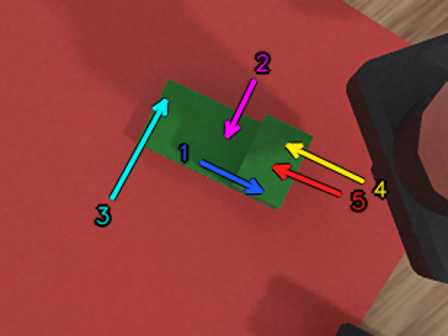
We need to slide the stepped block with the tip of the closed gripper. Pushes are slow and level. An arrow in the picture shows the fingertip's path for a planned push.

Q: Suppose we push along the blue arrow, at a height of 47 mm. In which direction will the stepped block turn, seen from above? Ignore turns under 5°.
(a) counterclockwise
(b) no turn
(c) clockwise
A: a
